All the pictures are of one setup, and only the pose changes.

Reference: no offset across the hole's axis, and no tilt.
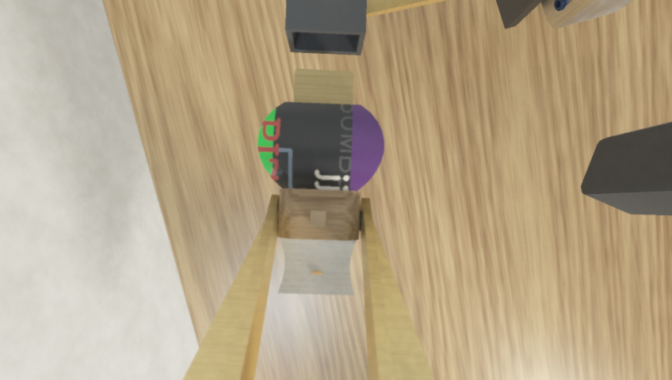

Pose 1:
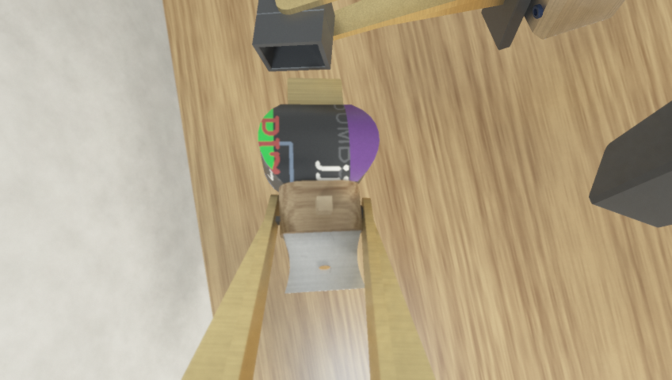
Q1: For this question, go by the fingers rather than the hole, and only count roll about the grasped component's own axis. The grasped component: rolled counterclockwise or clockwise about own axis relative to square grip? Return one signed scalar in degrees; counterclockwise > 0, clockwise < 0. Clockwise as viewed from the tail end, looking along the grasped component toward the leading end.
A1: -5

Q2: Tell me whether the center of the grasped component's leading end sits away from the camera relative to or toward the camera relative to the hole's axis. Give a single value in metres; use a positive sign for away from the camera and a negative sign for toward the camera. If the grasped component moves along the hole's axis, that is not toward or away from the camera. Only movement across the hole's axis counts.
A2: -0.0020

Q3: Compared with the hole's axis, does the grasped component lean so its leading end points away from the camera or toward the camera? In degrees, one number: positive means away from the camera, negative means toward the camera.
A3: +3

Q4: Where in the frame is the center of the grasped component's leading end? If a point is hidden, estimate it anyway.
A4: [313, 86]

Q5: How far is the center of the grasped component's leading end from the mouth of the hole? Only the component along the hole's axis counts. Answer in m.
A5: 0.0113 m

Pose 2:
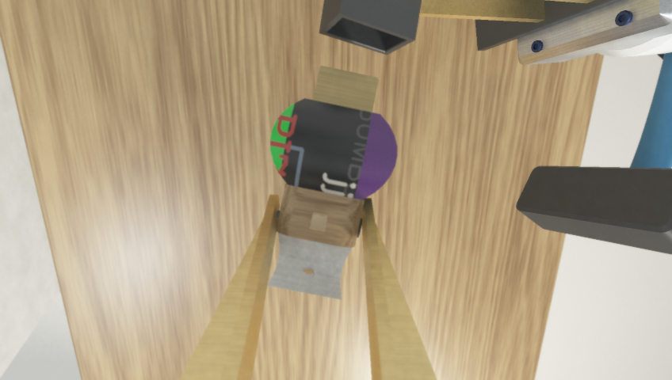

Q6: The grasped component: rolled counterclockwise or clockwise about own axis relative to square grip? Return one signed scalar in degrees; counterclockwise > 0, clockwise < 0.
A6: 0

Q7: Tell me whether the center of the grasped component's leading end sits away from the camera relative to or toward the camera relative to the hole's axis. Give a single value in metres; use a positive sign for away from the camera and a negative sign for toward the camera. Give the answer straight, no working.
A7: +0.0051

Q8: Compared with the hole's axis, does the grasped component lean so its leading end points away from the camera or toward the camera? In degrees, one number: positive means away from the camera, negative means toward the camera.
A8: 0

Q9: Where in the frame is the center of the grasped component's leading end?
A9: [348, 76]

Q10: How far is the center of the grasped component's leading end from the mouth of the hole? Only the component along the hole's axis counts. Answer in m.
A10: 0.0109 m
